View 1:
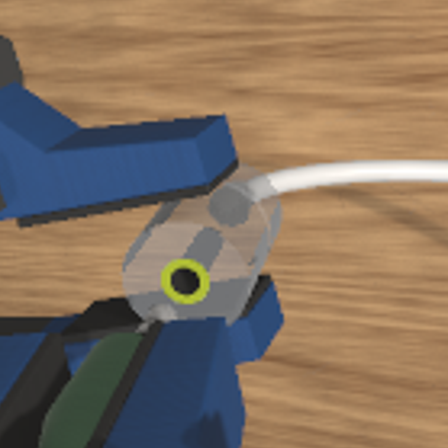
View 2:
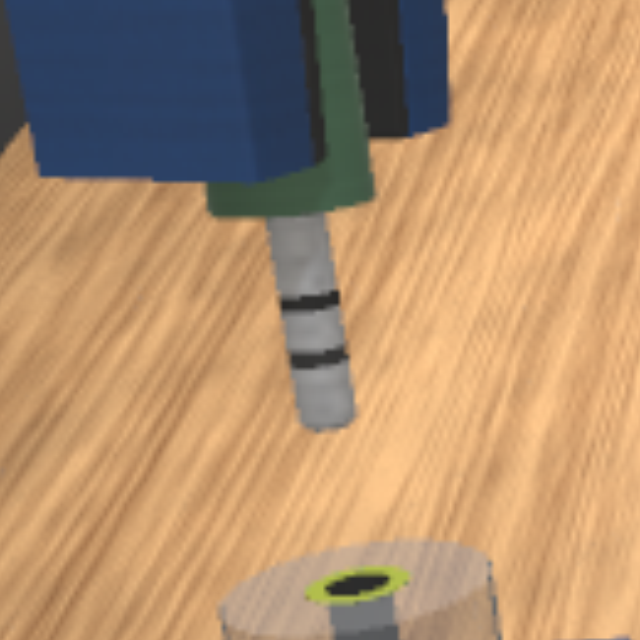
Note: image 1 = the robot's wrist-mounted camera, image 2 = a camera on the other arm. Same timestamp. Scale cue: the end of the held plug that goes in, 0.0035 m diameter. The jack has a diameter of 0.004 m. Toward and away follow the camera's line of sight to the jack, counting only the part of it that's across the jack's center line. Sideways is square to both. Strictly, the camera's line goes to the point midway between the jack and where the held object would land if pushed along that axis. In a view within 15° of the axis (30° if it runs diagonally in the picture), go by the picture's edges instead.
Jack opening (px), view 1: [185, 281]
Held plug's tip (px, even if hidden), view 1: [163, 315]
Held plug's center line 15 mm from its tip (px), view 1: [127, 375]
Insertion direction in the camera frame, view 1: [0.05, -0.30, 0.95]
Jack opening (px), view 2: [358, 584]
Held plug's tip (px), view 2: [329, 426]
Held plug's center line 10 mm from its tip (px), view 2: [304, 270]
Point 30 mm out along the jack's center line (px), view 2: [284, 116]
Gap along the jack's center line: 10.6 mm
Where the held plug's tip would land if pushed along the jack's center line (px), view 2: [354, 584]
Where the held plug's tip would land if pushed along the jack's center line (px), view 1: [185, 279]

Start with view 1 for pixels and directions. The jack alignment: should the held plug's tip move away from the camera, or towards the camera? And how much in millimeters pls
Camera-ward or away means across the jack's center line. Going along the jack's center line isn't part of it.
0.2 mm away

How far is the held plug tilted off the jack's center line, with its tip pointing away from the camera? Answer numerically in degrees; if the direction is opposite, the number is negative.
+0.2

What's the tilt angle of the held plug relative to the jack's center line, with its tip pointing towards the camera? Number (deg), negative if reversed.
-0.2
